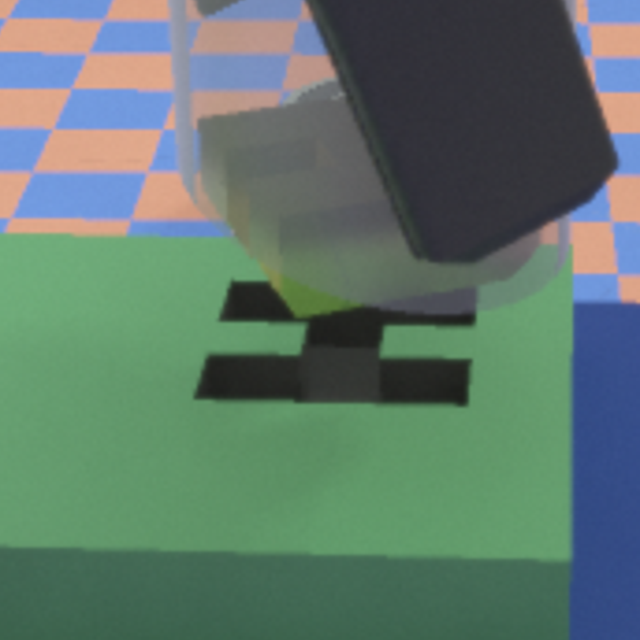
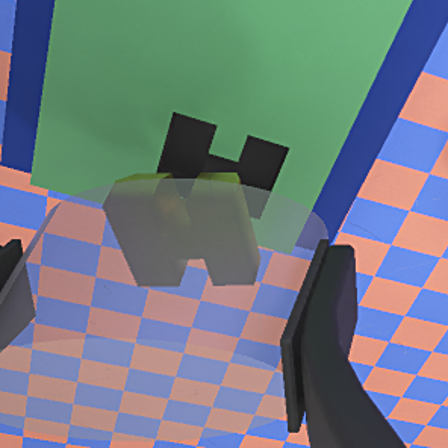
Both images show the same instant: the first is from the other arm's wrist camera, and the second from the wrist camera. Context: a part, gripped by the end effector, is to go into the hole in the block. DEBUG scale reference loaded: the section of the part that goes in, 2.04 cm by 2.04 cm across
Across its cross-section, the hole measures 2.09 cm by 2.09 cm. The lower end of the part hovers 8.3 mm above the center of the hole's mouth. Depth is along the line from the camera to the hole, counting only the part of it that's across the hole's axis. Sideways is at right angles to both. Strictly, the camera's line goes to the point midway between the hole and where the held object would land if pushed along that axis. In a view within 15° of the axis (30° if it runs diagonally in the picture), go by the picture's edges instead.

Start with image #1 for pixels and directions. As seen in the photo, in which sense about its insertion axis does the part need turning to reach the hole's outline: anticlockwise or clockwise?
clockwise
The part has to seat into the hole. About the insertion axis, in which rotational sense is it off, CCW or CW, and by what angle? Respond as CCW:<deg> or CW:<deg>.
CCW:25
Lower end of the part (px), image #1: (366, 253)
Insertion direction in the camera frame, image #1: [-0.01, 0.91, 0.41]
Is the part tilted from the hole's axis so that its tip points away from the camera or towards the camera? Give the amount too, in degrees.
0°
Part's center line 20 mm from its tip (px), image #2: (161, 302)
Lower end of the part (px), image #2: (197, 207)
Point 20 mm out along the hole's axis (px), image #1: (337, 108)
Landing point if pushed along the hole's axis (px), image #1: (368, 347)
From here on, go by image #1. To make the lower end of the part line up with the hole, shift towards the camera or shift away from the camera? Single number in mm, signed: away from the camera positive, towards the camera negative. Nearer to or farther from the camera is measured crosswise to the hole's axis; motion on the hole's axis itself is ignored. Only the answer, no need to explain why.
1.4
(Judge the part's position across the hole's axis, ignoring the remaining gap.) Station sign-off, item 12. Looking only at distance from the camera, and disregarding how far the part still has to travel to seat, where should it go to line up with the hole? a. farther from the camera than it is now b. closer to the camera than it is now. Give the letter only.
a
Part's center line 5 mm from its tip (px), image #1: (365, 194)
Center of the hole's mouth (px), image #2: (219, 169)
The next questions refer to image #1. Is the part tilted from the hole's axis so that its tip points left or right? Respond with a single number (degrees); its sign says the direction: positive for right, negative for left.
0
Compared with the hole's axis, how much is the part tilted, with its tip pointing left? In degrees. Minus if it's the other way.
0
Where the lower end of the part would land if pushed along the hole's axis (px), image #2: (209, 174)
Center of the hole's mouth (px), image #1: (342, 339)
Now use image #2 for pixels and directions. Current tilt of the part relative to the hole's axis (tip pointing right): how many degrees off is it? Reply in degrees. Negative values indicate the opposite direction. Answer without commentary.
0
